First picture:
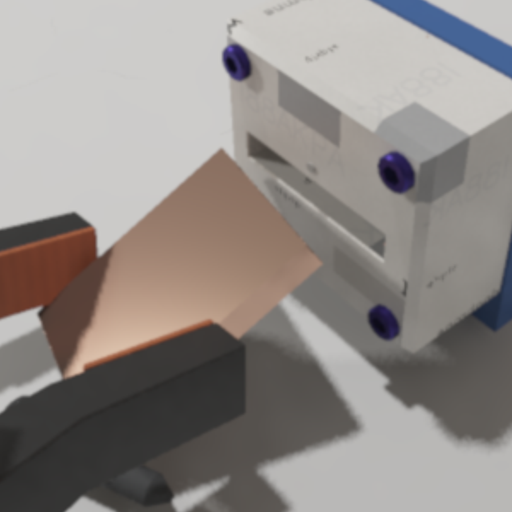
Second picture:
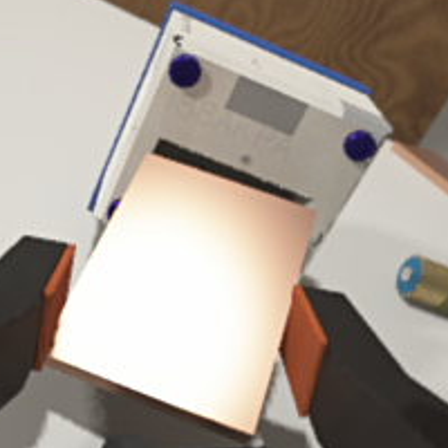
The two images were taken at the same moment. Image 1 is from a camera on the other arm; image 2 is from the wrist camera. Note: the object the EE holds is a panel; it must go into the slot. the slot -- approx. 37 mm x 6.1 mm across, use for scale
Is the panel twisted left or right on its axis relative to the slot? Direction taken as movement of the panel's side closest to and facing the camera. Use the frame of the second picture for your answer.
left
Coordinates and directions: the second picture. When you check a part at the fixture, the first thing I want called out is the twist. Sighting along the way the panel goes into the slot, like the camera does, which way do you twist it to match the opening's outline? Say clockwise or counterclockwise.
clockwise
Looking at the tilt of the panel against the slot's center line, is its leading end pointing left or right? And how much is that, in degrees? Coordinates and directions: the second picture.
right, 22 degrees
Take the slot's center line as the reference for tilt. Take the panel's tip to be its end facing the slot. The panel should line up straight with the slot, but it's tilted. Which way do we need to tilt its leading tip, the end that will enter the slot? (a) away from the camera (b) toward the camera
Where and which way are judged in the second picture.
a
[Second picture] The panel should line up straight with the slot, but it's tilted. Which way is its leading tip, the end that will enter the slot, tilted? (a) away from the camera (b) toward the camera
b
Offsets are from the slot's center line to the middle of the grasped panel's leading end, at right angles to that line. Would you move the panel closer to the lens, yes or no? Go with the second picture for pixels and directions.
No
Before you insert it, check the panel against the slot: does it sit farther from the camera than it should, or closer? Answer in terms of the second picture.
Closer
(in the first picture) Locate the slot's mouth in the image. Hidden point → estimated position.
(311, 193)
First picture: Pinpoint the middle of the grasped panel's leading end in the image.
(268, 200)
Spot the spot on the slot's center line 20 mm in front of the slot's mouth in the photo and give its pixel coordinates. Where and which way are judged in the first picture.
(223, 243)
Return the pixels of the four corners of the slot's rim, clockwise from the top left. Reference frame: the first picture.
(247, 132), (384, 235), (382, 260), (248, 157)
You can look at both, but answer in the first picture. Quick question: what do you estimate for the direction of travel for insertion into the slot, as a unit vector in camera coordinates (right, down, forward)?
[0.78, -0.44, 0.45]
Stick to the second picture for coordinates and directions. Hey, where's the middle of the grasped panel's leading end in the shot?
(228, 188)
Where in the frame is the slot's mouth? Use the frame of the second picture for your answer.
(232, 181)
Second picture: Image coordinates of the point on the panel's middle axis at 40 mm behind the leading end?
(160, 358)
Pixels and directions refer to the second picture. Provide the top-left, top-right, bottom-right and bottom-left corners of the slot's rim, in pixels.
(160, 138), (313, 201), (301, 223), (149, 162)
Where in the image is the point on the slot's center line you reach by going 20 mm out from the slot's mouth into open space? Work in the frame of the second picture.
(238, 226)
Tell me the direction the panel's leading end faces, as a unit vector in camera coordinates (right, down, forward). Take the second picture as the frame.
[0.34, -0.73, 0.59]
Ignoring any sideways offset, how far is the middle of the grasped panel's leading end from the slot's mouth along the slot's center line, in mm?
8 mm
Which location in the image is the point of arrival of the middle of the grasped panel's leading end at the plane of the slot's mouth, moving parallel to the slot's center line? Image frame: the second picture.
(226, 172)
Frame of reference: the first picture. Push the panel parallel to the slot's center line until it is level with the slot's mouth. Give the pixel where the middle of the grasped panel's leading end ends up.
(303, 181)
